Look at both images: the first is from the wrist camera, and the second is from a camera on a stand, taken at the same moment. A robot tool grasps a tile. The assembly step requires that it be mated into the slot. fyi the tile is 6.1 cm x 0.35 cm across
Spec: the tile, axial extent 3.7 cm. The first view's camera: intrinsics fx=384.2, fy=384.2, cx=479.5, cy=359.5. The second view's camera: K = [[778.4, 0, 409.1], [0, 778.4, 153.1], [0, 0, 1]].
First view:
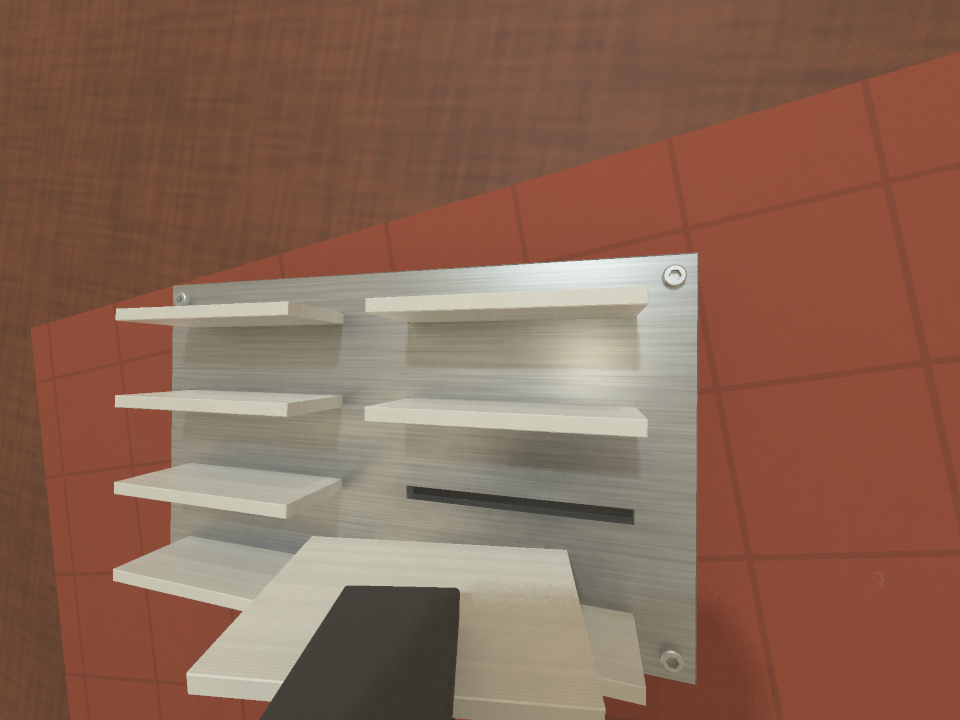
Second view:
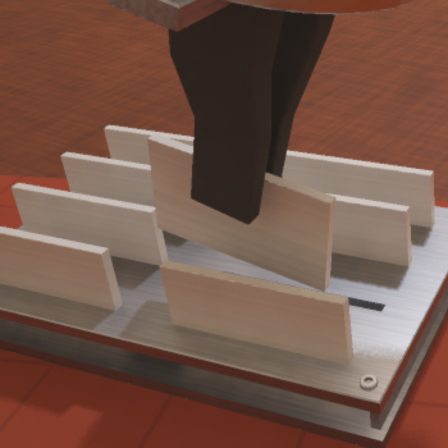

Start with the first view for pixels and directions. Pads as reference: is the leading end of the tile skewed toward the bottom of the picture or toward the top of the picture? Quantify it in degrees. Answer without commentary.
Up, 5.9 degrees

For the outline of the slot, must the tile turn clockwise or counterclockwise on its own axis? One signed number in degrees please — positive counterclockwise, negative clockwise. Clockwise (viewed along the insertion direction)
1.1

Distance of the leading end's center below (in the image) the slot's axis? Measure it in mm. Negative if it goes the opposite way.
6.9

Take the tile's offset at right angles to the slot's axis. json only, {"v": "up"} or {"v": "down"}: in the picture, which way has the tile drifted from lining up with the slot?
{"v": "down"}

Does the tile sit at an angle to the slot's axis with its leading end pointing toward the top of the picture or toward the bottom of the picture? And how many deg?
Up, 6.2 degrees

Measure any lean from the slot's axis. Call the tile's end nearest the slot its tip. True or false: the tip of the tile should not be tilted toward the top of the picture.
True
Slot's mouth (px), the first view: (511, 503)
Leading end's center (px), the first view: (436, 549)
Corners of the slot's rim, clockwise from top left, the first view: (406, 485), (634, 509), (634, 525), (406, 498)
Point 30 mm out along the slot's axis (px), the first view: (480, 559)
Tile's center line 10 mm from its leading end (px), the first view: (427, 577)
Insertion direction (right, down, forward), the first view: [0.27, 0.01, 0.96]
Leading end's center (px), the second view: (241, 256)
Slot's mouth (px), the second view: (298, 290)
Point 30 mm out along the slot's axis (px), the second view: (288, 213)
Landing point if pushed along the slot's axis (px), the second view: (248, 294)
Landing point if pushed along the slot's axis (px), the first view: (457, 523)
